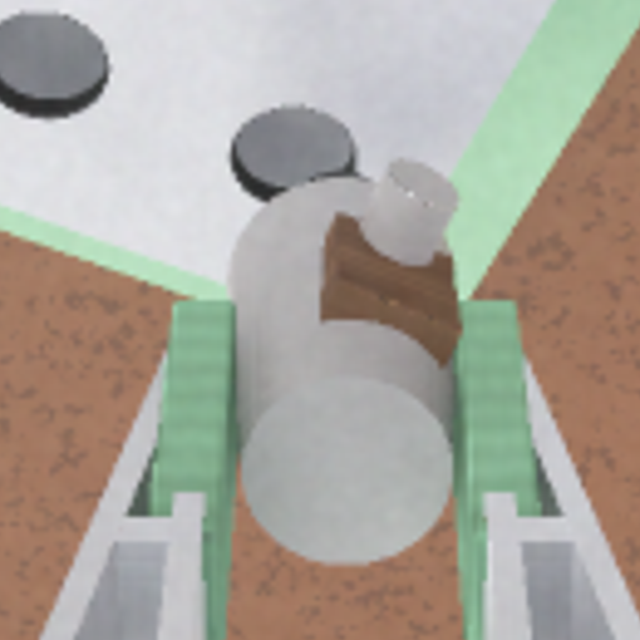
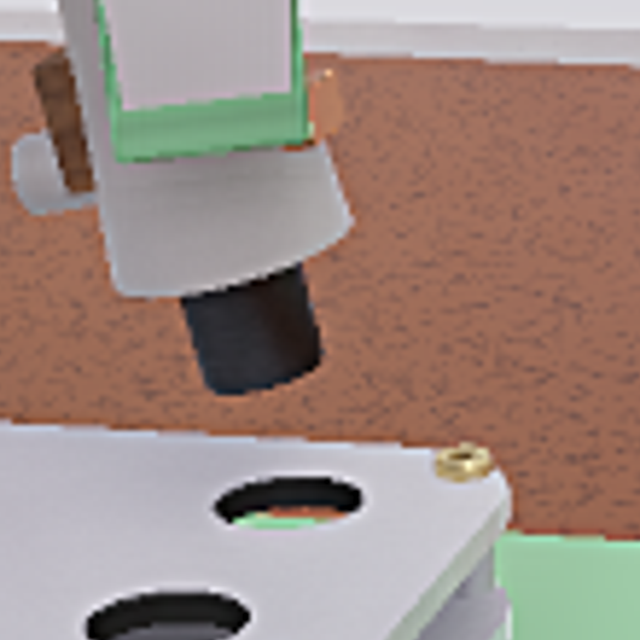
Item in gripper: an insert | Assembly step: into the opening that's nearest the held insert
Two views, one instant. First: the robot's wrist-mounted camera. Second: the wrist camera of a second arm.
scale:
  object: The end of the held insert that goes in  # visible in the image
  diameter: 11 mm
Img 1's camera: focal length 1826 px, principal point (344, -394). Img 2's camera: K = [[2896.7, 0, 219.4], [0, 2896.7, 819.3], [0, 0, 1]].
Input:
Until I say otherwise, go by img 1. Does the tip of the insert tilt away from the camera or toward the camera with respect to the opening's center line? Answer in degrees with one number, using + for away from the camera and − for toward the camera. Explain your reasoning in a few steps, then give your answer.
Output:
Tip at (339, 219)
30 mm back along its center line: (345, 413)
If it were straight, that would be at (338, 471)
The difference has a component of 52.3 px toward the camera
At about 9.14 px/mm, that's 52.3 / 9.14 = 5.7 mm
Its rear end leans asin(5.7 / 30) = 11° that way, so its tip points away from the camera
Answer: 11
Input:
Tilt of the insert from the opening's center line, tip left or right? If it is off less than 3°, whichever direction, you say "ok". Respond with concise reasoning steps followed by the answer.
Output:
Tip at (339, 219)
30 mm back along its center line: (345, 413)
If it were straight, that would be at (338, 471)
The difference has a component of 5.3 px right
At about 12.2 px/mm, that's 5.3 / 12.2 = 0.4 mm
Its rear end leans asin(0.4 / 30) = 1° that way, so its tip points left
Answer: ok
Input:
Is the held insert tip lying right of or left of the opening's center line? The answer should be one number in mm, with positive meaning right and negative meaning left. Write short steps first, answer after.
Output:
Tip at (339, 219), opening at (293, 158)
Gap along the axis ≈ 10.3 mm
Pushed straight in, it lands at (340, 150)
Its miss has a component of 46.4 px right
Scale that way ≈ 9.71 px/mm
Offset = 46.4 / 9.71 = 4.8 mm
Answer: 4.8
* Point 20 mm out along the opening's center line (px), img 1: (287, 300)
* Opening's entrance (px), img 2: (289, 502)
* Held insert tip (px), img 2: (265, 372)
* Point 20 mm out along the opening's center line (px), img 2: (274, 277)
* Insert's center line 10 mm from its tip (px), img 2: (235, 263)
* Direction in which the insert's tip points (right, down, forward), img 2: [0.26, 0.87, 0.42]
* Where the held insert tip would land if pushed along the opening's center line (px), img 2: (273, 484)
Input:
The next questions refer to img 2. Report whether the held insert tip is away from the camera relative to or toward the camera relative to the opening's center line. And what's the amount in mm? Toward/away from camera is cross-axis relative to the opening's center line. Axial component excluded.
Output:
Away, 4.8 mm
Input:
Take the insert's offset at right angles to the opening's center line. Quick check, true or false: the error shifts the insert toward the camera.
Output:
False
